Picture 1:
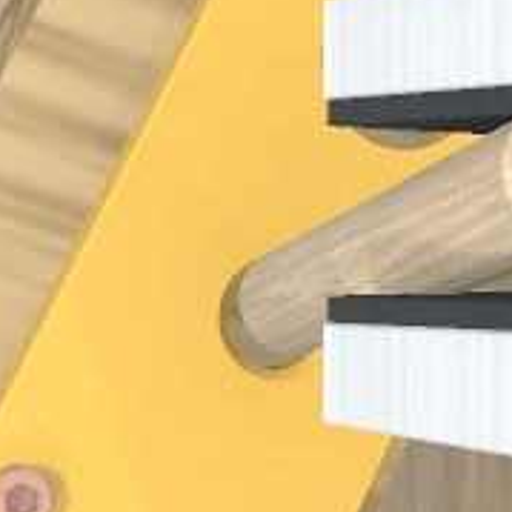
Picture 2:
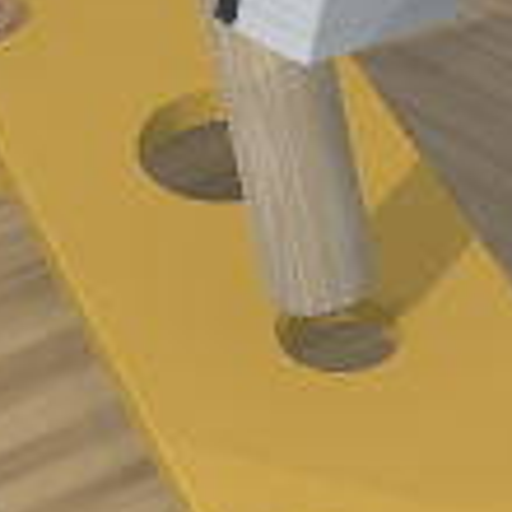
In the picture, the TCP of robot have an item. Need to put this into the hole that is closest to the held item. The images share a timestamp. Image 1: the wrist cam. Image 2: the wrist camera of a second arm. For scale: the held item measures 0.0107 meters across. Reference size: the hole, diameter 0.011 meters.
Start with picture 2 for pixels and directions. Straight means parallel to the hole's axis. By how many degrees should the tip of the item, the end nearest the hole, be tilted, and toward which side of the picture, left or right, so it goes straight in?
8° to the left
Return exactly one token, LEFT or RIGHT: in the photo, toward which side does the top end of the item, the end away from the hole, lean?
LEFT
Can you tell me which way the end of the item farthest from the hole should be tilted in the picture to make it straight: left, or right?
Right
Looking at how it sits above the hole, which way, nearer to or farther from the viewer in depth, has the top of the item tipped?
Away from the viewer
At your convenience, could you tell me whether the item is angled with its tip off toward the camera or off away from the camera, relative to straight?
Toward
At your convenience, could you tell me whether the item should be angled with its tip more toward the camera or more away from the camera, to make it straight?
Away
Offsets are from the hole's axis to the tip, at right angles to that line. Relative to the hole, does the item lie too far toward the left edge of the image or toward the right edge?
It lies too far toward the left edge.
